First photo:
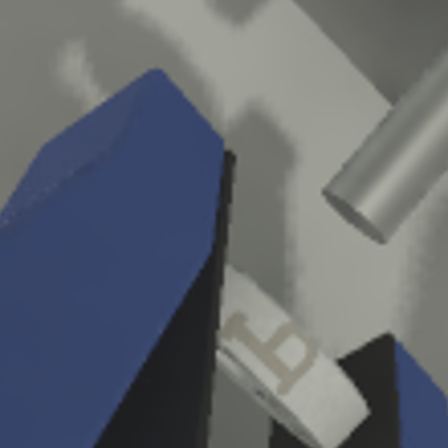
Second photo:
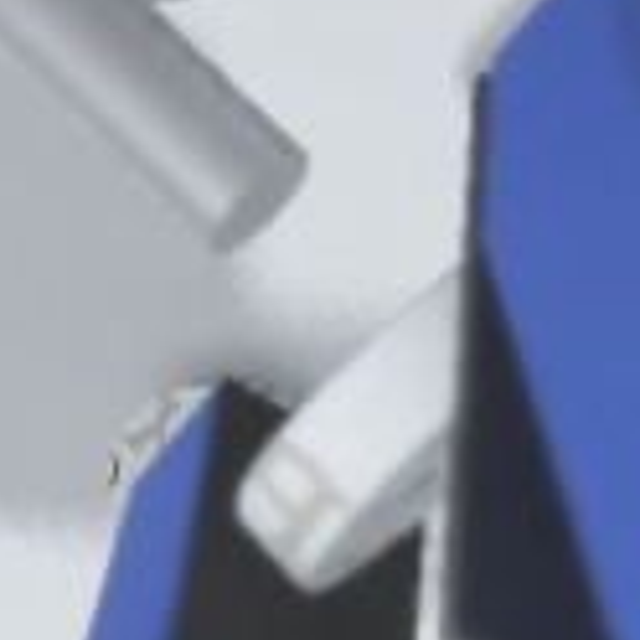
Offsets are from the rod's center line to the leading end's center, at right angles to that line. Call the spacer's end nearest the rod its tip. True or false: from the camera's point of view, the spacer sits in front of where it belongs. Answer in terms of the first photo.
True

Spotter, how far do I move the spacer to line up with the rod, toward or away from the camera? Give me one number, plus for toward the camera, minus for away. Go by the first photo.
-0.8 mm

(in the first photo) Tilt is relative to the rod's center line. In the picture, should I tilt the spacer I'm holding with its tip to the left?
Yes

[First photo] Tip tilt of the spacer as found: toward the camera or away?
As found, the tip is tilted 1.9° away from the camera.
